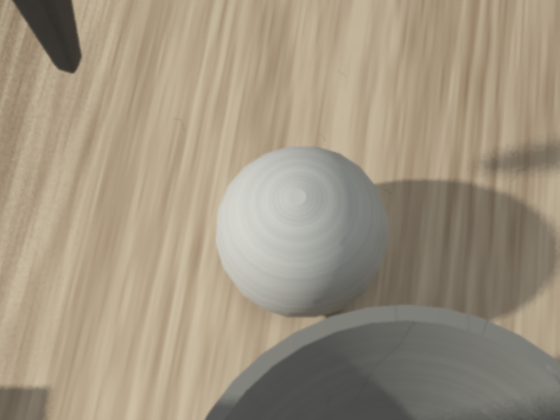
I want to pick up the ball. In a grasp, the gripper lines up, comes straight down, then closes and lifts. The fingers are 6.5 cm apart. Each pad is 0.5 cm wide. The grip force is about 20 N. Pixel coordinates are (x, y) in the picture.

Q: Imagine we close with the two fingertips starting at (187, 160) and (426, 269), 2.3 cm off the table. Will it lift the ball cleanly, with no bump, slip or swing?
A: Yes
